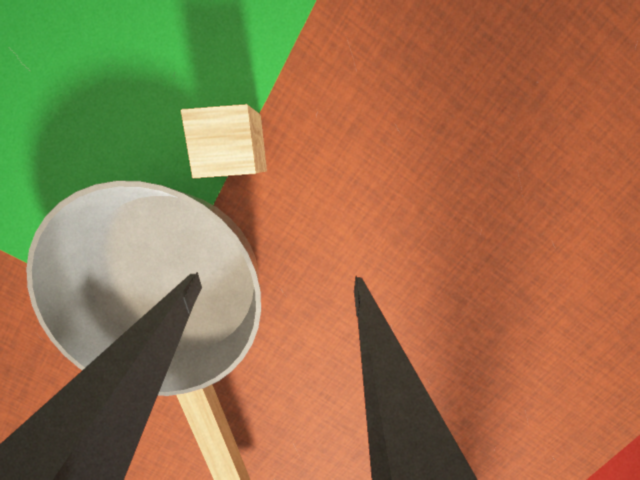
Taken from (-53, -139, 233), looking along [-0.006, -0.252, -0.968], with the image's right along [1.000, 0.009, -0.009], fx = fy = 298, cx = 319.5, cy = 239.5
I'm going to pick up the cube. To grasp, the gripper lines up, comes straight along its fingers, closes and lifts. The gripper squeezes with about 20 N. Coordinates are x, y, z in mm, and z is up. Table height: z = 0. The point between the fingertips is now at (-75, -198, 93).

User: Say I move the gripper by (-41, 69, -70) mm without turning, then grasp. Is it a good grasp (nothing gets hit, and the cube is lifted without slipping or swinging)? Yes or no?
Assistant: Yes
